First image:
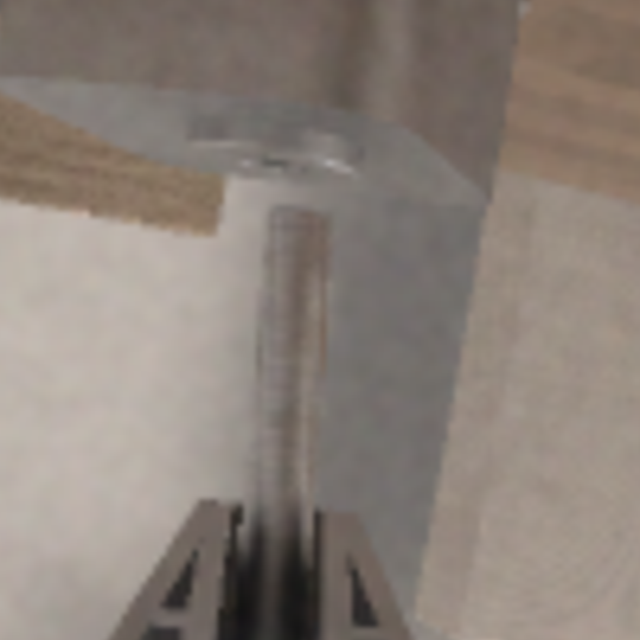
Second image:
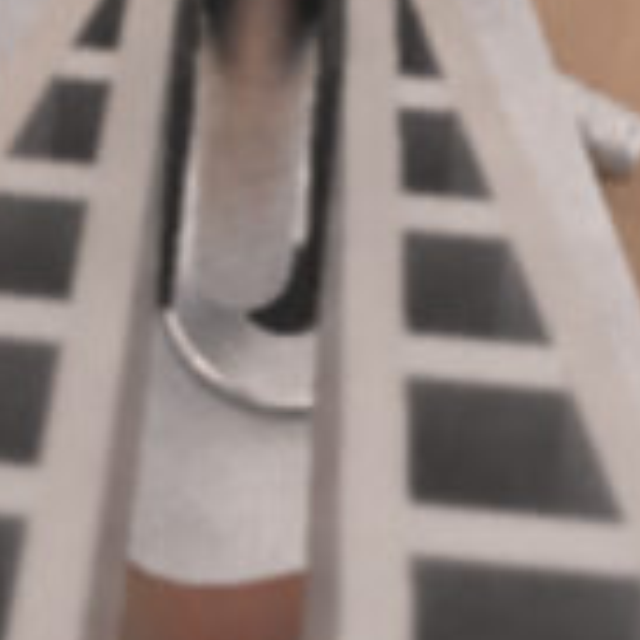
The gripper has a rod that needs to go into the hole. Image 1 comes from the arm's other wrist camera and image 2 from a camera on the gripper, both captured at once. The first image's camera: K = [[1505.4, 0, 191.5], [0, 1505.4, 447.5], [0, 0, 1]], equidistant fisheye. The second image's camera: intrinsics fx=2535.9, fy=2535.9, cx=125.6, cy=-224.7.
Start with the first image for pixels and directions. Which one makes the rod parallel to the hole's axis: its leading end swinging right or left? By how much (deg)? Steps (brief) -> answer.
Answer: Leading end at (301, 212)
30 mm back along its center line: (278, 509)
If it were straight, that would be at (250, 504)
The difference has a component of 28.3 px right
At about 9.91 px/mm, that's 28.3 / 9.91 = 2.9 mm
Its tail end leans asin(2.9 / 30) = 6° that way, so its leading end points left
=> Right, 6°
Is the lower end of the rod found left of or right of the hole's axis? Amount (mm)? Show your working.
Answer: Leading end at (301, 212), hole at (272, 164)
Gap along the axis ≈ 4.4 mm
Pushed straight in, it lands at (309, 169)
Its miss has a component of 37.1 px right
Scale that way ≈ 9.86 px/mm
Offset = 37.1 / 9.86 = 3.8 mm
=> Right, 3.8 mm
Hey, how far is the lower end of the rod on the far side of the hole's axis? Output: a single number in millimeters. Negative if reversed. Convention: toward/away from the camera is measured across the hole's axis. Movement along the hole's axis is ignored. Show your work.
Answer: The first image: leading end at (301, 212), hole at (272, 164)
The second image: leading end at (240, 265), hole at (284, 286)
Let g be the gap along the axis, d the offset away from the first image's camera, and s the offset to the right in the first image
s ≈ 3.8 mm
In the first image it looks 4.2 mm out along the axis: 0.99 g + 0.14 d = 4.2
In the second image it looks 0.3 mm out along the axis: 0.45 g + 0.87 d - 0.19 s = 0.3
Solving: g = 4.4 mm, d = -1.1 mm
=> -1.1
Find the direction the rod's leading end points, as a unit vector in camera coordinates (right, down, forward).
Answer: [0.08, -1.00, -0.03]
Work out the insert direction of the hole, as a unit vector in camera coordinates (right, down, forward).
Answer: [0.17, -0.98, -0.06]
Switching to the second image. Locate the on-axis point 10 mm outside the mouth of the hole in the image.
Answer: (305, 225)
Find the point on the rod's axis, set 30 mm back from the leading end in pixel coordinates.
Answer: (257, 58)
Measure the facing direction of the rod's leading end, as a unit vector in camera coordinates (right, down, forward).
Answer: [0.00, 0.59, 0.81]
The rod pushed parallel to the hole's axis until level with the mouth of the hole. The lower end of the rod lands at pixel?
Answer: (232, 292)
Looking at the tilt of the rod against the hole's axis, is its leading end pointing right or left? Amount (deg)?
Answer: Right, 5°
